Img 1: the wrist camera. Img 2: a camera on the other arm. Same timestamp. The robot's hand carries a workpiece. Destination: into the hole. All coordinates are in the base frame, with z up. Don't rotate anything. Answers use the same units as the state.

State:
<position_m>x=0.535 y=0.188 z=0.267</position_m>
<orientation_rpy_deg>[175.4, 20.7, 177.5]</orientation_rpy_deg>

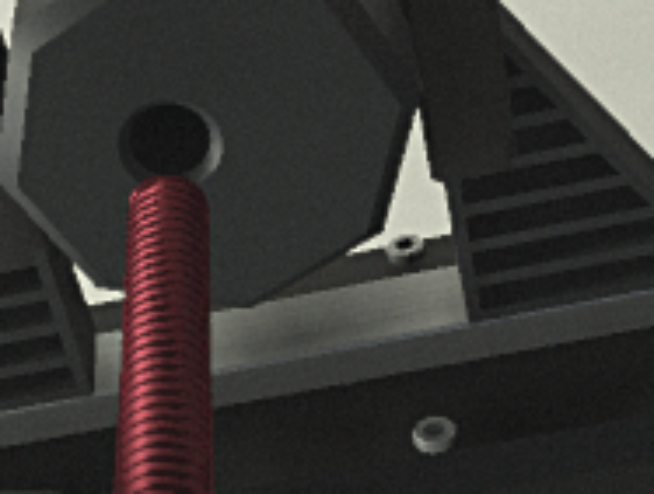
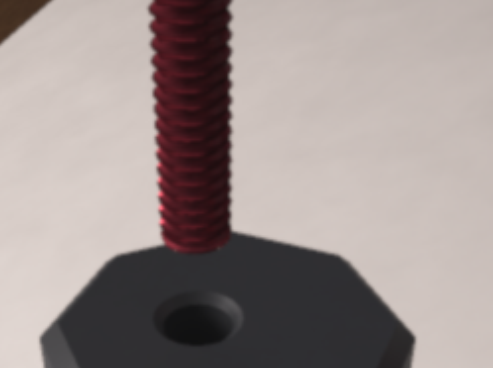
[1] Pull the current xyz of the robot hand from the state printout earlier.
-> x=0.535 y=0.188 z=0.267
